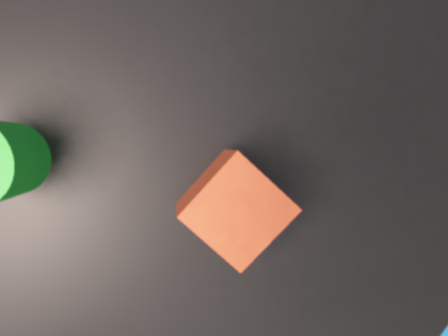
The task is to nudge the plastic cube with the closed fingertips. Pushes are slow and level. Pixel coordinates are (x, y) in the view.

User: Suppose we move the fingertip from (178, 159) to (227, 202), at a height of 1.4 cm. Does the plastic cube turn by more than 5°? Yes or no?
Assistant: No
